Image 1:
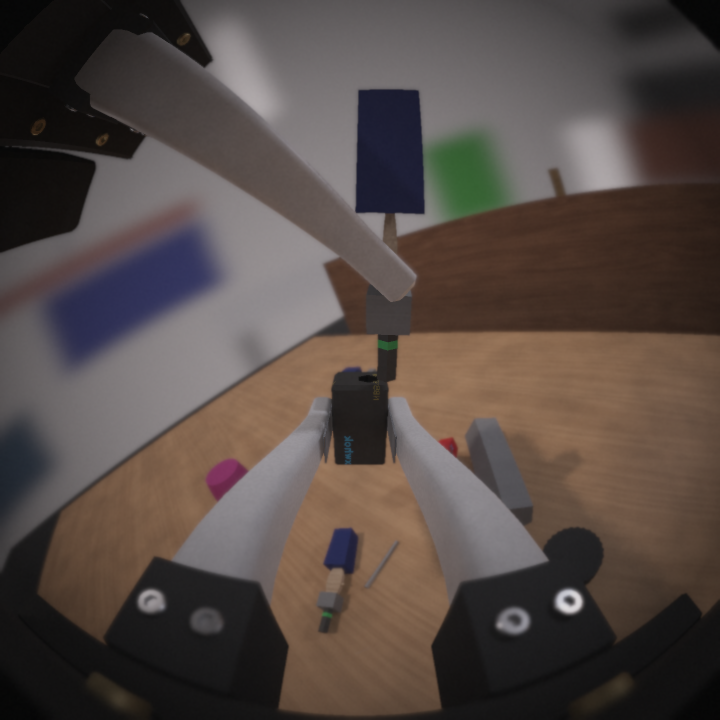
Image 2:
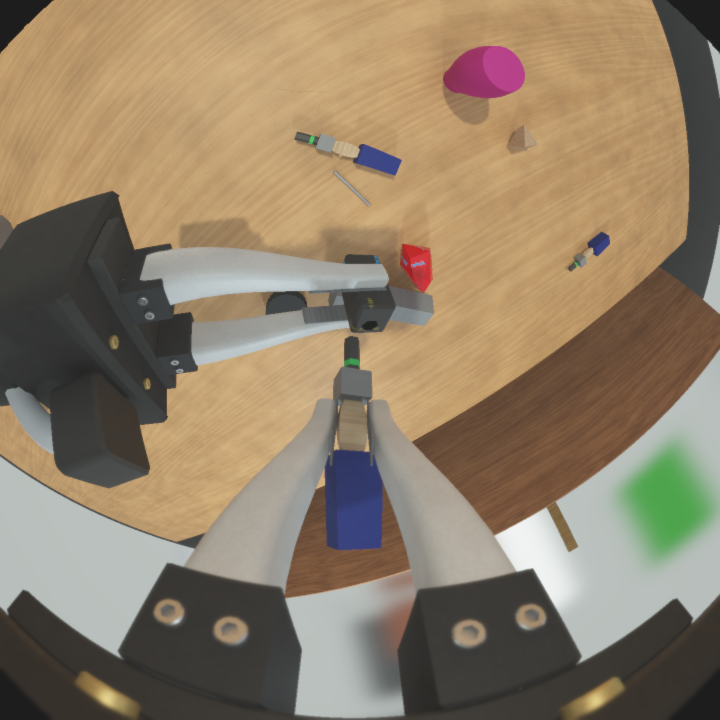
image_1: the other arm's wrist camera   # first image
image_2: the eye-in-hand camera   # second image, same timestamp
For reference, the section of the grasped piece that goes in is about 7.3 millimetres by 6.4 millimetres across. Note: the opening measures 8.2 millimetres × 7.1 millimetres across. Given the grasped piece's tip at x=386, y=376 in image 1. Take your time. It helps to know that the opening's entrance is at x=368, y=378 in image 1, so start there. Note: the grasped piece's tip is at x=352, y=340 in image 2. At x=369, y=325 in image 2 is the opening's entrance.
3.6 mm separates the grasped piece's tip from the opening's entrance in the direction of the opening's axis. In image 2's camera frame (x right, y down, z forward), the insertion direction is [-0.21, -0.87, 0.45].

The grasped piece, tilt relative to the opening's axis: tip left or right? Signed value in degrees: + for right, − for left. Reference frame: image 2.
10.7

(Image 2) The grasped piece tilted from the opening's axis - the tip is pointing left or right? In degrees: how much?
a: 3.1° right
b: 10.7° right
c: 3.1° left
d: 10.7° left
b

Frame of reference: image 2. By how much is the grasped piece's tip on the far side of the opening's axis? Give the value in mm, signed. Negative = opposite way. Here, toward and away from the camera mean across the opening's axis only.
2.6

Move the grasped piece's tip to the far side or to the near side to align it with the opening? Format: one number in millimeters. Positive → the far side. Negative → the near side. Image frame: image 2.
-2.6

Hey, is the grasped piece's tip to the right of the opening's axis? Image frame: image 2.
No

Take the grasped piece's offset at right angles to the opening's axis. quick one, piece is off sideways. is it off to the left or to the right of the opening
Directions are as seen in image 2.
to the left

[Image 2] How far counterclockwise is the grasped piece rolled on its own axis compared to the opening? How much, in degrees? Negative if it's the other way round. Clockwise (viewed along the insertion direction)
-6.0

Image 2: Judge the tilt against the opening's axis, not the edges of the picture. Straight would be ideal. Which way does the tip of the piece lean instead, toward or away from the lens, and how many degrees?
Away from the lens, 5.2°

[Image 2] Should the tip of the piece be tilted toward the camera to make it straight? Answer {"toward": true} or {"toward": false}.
{"toward": true}
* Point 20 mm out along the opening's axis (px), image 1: x=368, y=324
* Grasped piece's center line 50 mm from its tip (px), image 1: x=390, y=222
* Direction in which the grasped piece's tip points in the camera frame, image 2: [-0.01, -0.86, 0.52]
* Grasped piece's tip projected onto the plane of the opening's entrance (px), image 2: x=350, y=333
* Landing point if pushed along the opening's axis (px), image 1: x=386, y=386
